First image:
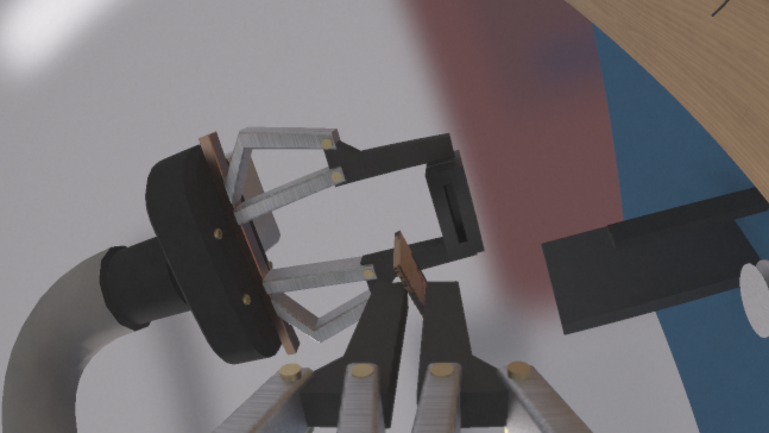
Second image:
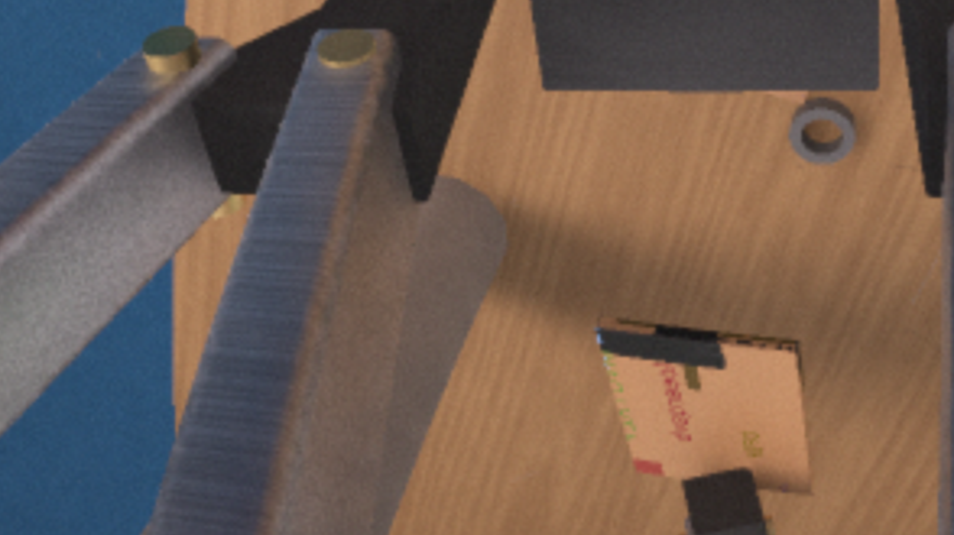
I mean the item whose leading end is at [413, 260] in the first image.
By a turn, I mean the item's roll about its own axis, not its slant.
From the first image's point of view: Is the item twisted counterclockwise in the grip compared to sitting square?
Yes
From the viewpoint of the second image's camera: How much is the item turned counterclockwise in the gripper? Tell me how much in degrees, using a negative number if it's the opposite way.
-24
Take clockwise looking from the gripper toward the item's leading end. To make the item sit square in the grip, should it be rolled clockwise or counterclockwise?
Clockwise
